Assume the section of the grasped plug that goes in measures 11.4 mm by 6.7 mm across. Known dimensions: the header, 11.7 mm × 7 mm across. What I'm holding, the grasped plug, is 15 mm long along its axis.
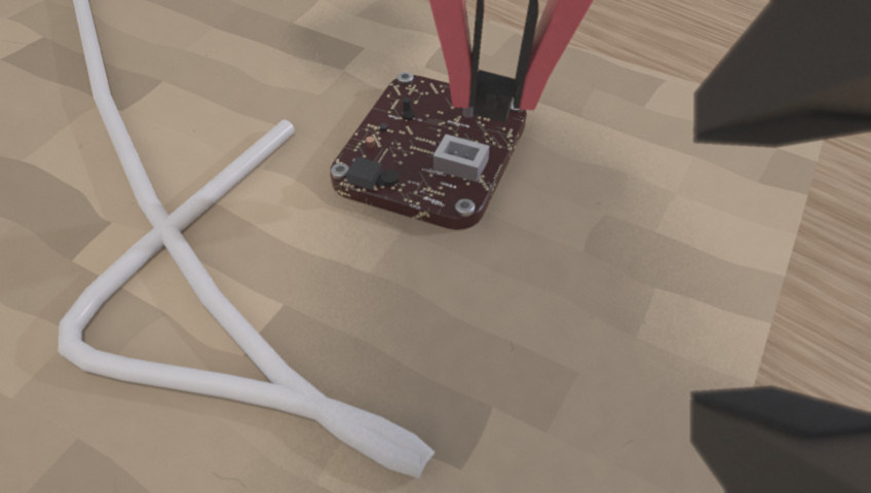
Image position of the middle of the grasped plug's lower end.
(491, 111)

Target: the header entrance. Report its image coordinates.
(461, 150)

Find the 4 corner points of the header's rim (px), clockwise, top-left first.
(449, 140), (480, 148), (473, 161), (442, 152)

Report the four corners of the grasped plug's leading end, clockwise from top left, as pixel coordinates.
(478, 99), (510, 107), (505, 123), (472, 115)

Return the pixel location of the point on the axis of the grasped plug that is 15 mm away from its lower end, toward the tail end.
(495, 83)

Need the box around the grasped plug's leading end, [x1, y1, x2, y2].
[472, 99, 510, 123]

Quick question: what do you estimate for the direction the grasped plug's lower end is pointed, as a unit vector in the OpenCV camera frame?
[0.00, 0.39, 0.92]

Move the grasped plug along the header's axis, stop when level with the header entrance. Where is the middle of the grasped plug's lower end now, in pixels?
(487, 158)

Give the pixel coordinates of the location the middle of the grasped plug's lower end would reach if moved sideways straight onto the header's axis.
(463, 103)

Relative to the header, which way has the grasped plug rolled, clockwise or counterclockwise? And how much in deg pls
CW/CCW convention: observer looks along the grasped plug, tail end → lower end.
counterclockwise, 4.2°

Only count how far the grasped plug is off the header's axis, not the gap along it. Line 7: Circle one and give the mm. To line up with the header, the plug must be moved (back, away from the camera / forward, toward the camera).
Back, away from the camera, 3.5 mm

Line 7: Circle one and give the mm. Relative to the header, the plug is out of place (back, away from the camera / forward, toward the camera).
Forward, toward the camera, 3.5 mm

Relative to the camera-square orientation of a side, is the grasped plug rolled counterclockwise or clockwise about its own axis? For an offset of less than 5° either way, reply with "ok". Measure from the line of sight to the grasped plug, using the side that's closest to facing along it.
clockwise

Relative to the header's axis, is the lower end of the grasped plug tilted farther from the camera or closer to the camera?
farther

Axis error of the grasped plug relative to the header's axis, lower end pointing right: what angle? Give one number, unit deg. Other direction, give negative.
-1.4

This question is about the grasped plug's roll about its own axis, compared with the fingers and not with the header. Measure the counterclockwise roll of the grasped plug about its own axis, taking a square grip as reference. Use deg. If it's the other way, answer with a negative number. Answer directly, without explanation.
-15.0
